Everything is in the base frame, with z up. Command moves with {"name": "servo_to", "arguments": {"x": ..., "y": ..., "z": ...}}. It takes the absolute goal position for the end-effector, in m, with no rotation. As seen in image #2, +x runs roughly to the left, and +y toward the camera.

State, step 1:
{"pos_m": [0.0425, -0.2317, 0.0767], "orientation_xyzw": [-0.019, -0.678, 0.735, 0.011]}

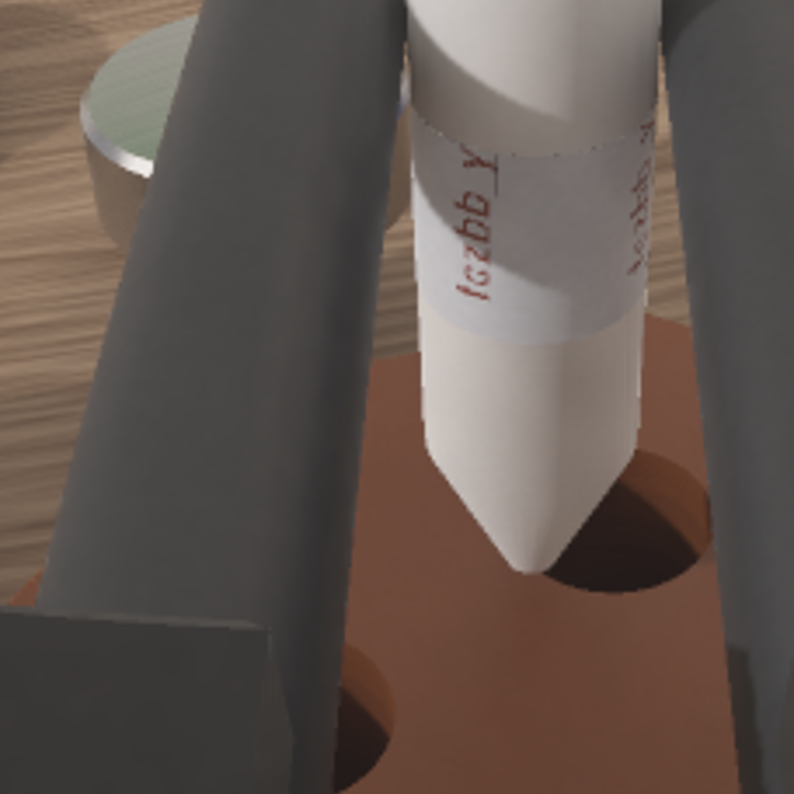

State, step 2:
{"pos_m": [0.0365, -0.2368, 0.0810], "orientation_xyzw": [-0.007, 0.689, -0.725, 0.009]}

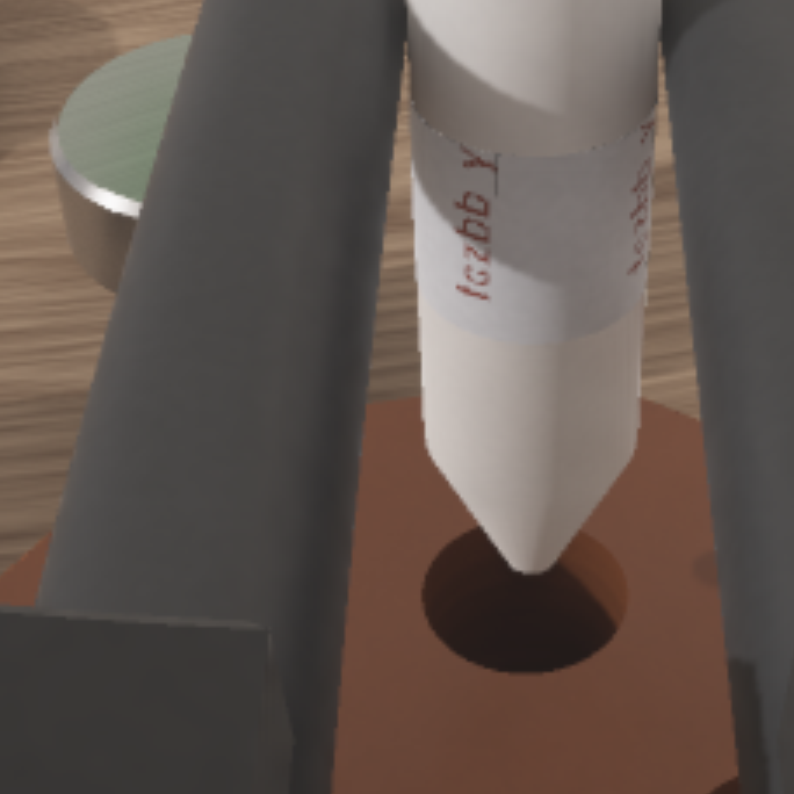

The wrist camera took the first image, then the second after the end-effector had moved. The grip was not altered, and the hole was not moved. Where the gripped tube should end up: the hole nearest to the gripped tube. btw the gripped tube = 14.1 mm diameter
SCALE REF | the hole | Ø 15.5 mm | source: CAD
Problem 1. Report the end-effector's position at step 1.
[0.0425, -0.2317, 0.0767]

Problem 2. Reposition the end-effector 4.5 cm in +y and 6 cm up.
{"name": "servo_to", "arguments": {"x": 0.0365, "y": -0.1918, "z": 0.1410}}
